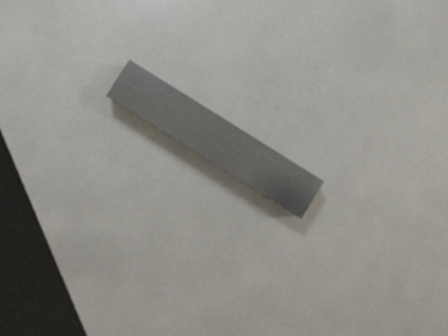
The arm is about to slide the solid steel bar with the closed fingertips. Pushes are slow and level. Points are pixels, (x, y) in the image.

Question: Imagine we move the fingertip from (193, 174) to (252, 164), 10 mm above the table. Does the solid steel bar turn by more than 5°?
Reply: Yes
